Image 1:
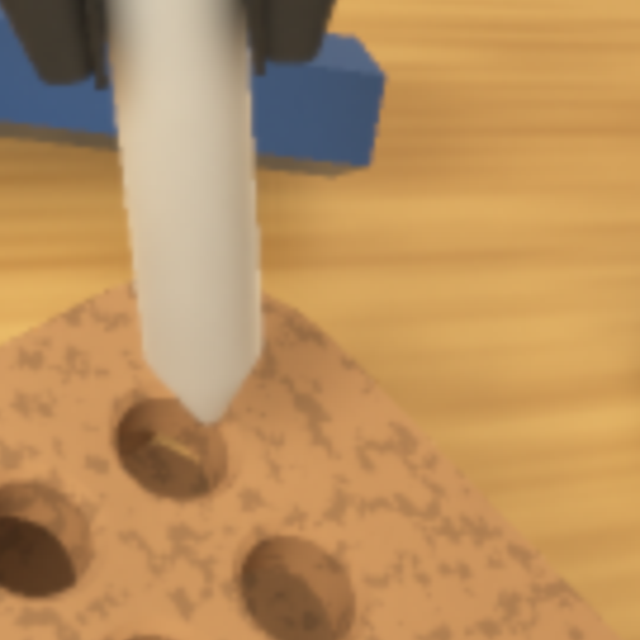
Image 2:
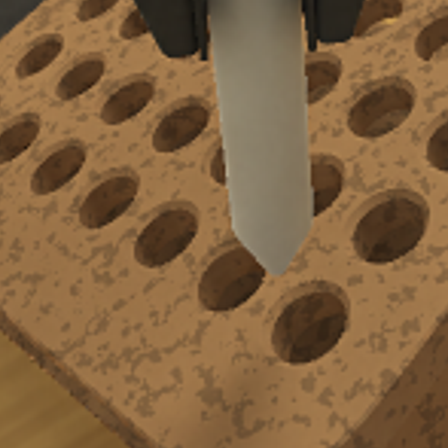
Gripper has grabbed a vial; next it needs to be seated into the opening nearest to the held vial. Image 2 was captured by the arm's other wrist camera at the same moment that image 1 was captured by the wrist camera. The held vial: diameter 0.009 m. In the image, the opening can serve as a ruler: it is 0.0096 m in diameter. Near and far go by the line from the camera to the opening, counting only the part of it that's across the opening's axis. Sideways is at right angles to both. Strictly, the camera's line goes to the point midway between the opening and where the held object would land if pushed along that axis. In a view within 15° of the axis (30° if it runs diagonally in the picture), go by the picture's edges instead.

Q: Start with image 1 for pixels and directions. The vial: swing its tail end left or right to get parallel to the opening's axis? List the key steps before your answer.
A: Bottom at (208, 411)
30 mm back along its center line: (184, 120)
If it were straight, that would be at (352, 143)
The difference has a component of 158.3 px left
At about 14.88 px/mm, that's 158.3 / 14.88 = 10.6 mm
Its tail end leans asin(10.6 / 30) = 21° that way, so its bottom points right
Answer: Right
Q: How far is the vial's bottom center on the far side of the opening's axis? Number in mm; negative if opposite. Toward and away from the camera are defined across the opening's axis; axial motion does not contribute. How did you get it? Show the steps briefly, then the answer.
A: Image 1: bottom at (208, 411), opening at (176, 440)
Image 2: bottom at (276, 267), opening at (305, 322)
Let g be the gap along the axis, d the offset away from image 1's camera, and s the offset to the right in image 1
s ≈ 1.2 mm
In image 1 it looks 3.0 mm out along the axis: 0.64 g + 0.77 d = 3.0
In image 2 it looks 6.7 mm out along the axis: 0.7 g - 0.47 d + 0.55 s = 6.7
Solving: g = 7.2 mm, d = -2.1 mm
Answer: -2.1
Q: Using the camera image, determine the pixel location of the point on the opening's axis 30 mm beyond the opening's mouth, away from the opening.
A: (308, 189)
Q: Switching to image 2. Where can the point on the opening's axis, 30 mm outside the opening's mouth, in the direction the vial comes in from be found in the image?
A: (184, 149)
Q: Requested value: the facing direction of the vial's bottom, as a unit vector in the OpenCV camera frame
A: [0.03, 0.82, 0.57]
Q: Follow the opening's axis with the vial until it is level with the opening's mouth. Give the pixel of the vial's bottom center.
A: (302, 305)
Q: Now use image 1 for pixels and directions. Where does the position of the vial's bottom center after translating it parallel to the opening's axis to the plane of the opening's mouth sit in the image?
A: (179, 466)
